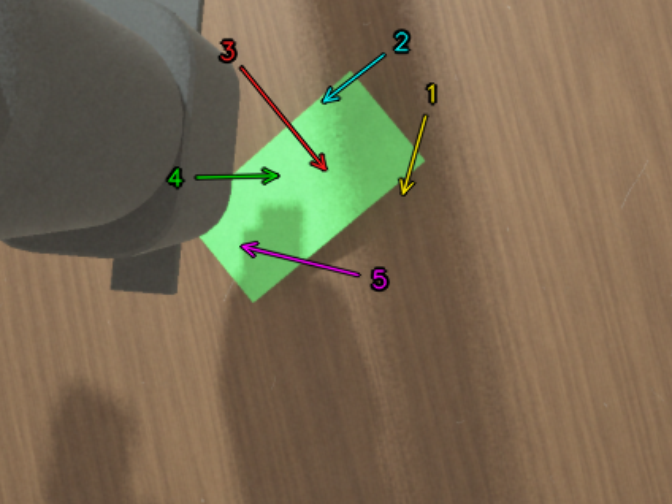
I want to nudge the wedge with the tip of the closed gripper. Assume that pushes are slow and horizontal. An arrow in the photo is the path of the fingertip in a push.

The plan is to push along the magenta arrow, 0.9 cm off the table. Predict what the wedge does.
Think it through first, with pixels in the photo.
The push goes from (358, 275) to (242, 246).
In the photo, it goes mostly left.
The center of mass is at (325, 171).
The push's line passes below the center of mass.
Pushing left, below the center of mass, turns it clockwise.
Answer: It slides, and turns clockwise by about 25° (seen from above).
